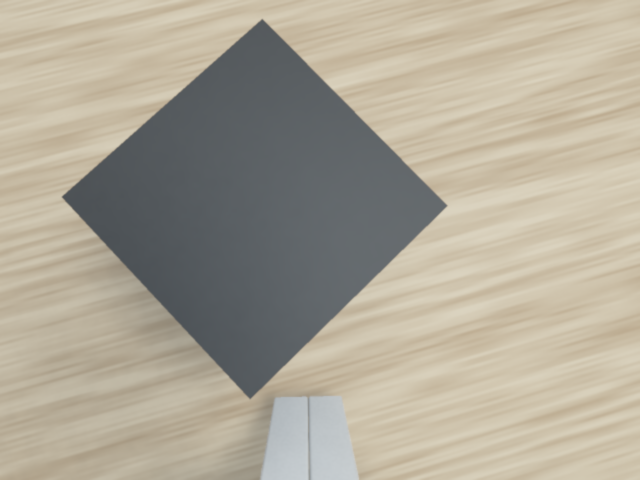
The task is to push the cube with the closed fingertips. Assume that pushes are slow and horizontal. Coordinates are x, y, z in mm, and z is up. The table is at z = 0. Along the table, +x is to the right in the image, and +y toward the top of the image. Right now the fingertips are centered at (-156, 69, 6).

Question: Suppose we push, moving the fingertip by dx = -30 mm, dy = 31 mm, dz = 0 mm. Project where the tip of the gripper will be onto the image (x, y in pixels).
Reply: (200, 304)

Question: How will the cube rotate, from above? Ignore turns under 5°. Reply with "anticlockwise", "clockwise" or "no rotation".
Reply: clockwise
